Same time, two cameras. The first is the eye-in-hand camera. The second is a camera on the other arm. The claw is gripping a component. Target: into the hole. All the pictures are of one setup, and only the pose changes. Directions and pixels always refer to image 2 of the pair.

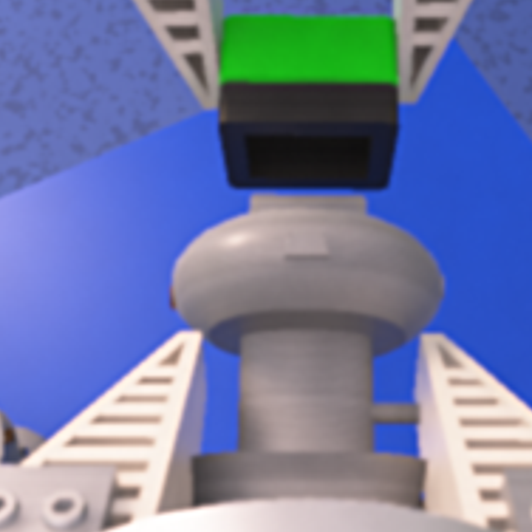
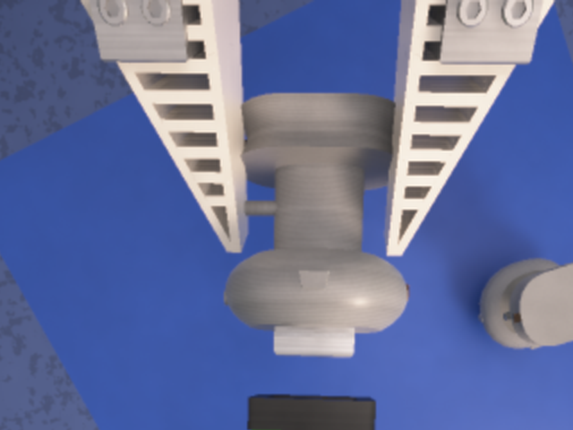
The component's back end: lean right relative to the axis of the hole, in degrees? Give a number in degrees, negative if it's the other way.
0
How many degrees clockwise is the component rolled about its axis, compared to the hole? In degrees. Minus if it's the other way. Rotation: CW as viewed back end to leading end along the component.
0
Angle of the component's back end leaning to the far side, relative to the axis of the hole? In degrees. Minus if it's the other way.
0
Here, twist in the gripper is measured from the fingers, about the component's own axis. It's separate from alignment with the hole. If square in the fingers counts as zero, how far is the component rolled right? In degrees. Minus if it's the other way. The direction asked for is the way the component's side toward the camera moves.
0
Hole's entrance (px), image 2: x=313, y=397

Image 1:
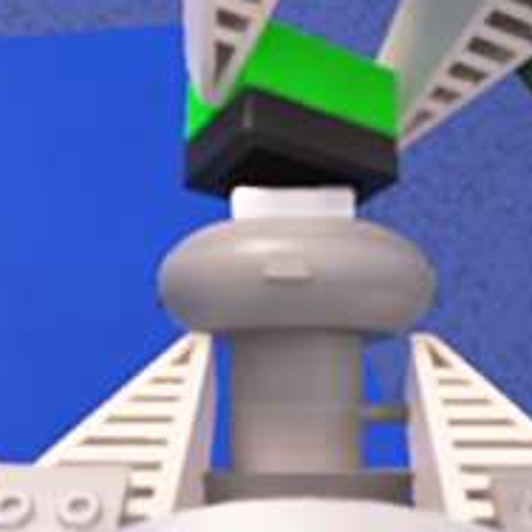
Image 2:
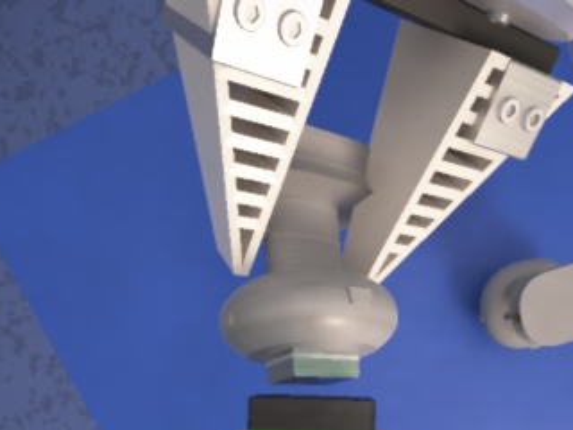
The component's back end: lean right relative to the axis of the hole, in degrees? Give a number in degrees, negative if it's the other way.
-6
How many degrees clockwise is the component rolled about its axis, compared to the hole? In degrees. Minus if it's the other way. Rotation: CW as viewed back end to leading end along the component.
-36
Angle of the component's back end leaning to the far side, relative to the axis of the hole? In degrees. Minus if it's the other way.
9
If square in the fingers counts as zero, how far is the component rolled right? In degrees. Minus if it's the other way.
3
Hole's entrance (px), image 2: x=313, y=397
